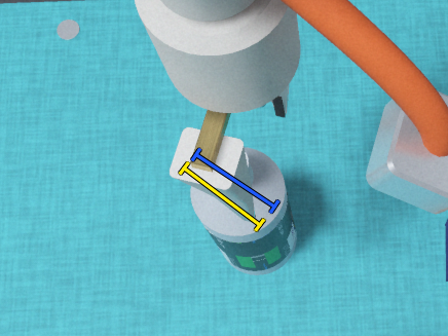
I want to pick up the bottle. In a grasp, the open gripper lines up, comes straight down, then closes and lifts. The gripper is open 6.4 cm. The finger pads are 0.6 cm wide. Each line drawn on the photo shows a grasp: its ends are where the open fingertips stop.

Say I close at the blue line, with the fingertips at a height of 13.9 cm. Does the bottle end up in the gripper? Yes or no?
Yes
